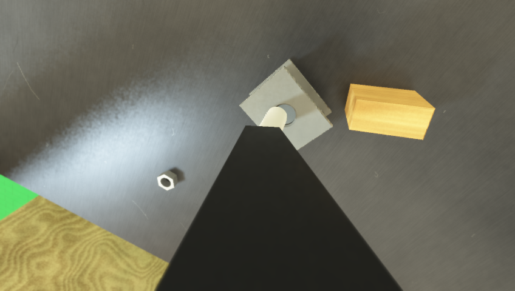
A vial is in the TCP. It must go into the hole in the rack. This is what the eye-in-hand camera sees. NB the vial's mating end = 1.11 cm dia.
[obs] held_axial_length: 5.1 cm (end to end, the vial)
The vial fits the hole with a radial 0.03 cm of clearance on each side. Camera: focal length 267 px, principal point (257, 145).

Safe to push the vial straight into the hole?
No. Swing the vial's rear end 2.5° nearer to the camera, pivoting on its leading end. Shift the vial 4 mm to the right and 1 mm nearer to the camera. Then guide it straight in.
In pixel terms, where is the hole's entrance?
(284, 115)
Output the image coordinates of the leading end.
(277, 115)
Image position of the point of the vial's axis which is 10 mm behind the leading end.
(273, 123)
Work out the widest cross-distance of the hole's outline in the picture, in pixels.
22 px
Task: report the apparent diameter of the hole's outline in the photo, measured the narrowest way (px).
20 px
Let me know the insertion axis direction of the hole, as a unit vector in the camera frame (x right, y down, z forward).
[0.21, -0.44, 0.87]
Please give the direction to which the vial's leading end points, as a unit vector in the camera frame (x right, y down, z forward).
[0.24, -0.47, 0.85]
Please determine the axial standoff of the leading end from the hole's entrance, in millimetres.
0 mm
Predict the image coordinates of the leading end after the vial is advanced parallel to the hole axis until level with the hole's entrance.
(277, 115)
